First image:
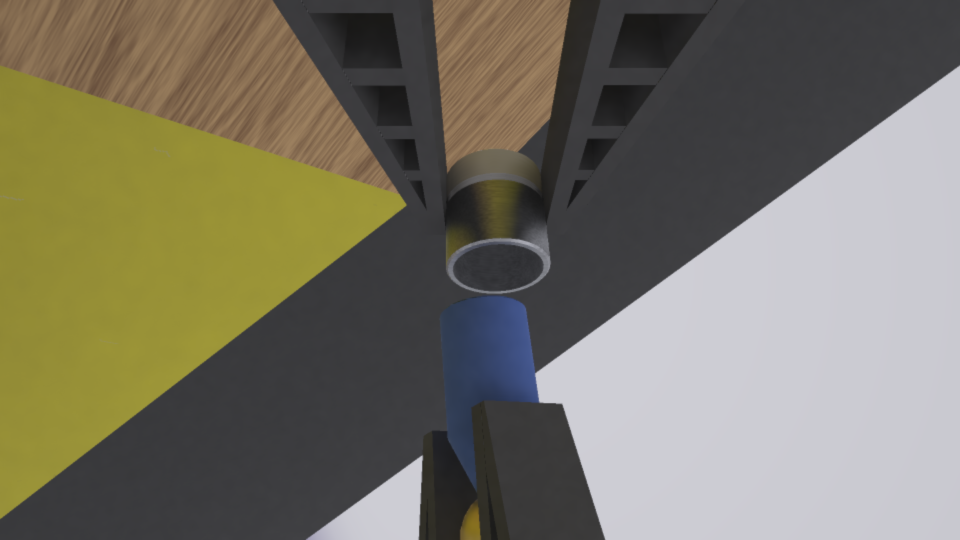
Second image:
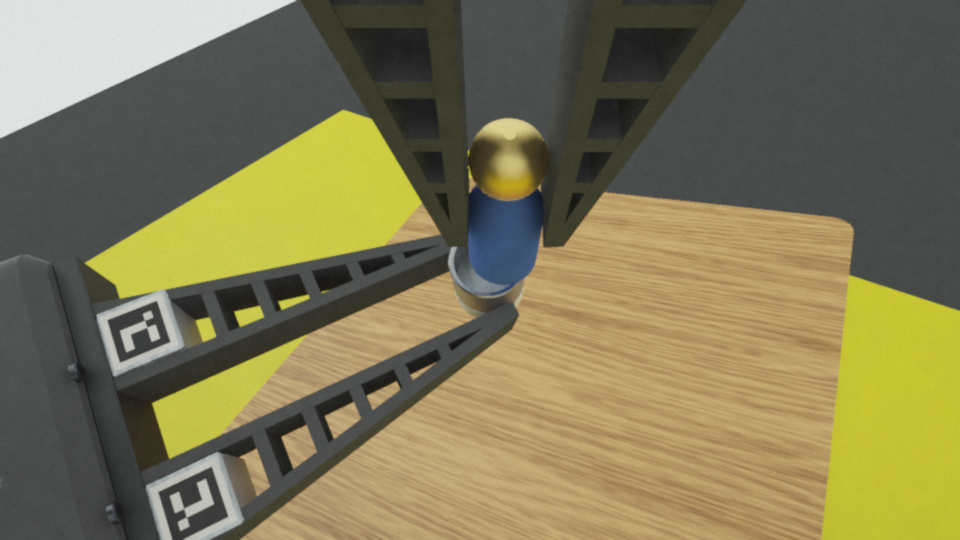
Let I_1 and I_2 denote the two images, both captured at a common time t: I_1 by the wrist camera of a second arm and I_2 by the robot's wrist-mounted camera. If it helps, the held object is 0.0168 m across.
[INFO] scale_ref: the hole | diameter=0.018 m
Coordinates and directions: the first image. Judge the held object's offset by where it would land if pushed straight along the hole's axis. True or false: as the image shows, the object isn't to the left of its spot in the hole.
False
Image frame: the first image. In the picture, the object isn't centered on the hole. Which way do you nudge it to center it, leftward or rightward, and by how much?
Rightward, 3 mm
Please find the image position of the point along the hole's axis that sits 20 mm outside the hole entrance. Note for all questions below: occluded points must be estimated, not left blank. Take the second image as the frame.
(485,229)
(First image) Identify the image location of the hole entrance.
(498,269)
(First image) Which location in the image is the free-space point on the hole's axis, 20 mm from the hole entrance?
(503,364)
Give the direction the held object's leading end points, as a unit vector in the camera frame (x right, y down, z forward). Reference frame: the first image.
[-0.10, -0.88, 0.47]
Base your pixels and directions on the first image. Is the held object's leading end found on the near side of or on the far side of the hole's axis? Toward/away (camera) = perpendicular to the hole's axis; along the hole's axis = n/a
Far side
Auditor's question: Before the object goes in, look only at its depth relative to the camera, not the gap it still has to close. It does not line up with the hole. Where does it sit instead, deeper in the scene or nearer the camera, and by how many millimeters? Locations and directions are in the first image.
Deeper in the scene, 3 mm
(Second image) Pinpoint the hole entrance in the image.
(487,260)
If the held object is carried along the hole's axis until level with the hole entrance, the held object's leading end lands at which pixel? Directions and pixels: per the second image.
(502,266)
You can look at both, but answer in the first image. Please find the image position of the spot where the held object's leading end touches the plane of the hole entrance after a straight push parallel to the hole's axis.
(481,277)
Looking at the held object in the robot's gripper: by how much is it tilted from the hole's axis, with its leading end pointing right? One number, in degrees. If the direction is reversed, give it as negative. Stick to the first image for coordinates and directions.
-4
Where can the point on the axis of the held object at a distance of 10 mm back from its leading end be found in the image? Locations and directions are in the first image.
(487,362)
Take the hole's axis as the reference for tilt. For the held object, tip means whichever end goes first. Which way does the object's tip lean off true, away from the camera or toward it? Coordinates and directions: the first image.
Toward
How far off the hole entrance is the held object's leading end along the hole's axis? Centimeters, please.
0.8 cm
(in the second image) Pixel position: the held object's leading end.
(502,254)
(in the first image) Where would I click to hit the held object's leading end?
(482,312)
